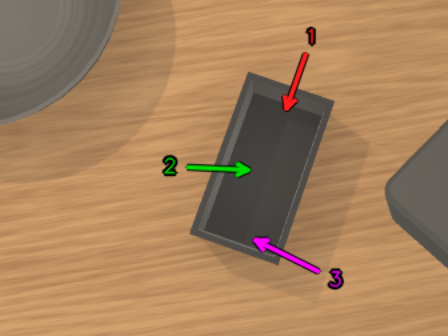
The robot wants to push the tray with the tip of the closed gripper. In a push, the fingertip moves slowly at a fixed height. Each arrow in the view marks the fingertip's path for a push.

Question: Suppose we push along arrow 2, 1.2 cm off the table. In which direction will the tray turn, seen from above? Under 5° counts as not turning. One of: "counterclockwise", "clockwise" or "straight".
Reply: straight
